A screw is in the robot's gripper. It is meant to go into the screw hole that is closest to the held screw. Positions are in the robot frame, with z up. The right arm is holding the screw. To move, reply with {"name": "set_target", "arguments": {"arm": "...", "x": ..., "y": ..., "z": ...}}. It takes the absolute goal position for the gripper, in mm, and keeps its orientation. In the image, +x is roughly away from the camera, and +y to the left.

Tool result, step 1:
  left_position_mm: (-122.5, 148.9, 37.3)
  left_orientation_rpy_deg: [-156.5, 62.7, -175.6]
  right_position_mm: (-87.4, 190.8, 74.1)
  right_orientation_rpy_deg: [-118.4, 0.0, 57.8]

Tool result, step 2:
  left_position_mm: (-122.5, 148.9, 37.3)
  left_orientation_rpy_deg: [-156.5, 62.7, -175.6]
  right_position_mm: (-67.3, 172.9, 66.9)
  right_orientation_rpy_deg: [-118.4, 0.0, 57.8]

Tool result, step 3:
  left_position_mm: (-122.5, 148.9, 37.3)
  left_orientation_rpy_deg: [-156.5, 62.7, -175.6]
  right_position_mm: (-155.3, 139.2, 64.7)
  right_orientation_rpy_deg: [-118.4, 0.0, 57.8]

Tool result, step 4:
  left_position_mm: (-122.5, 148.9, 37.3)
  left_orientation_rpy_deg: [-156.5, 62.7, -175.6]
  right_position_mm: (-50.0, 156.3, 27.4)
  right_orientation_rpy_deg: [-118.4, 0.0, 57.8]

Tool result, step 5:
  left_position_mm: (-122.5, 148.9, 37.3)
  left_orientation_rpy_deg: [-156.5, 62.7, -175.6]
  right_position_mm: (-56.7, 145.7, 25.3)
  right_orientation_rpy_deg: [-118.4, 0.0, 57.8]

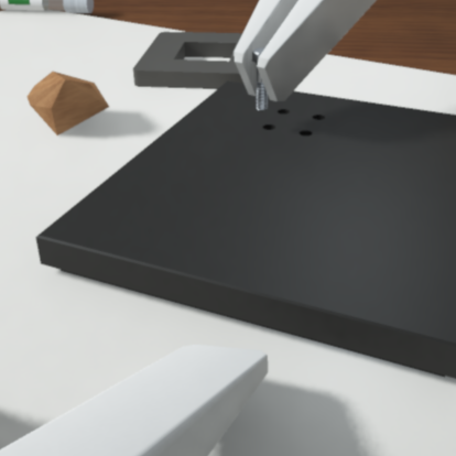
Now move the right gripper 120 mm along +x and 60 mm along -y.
{"name": "set_target", "arguments": {"arm": "right", "x": 63.3, "y": 85.7, "z": 25.3}}

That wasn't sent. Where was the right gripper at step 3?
(-155.3, 139.2, 64.7)

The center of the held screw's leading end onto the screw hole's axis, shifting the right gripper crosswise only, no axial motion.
{"name": "set_target", "arguments": {"arm": "right", "x": -54.4, "y": 143.7, "z": 25.3}}
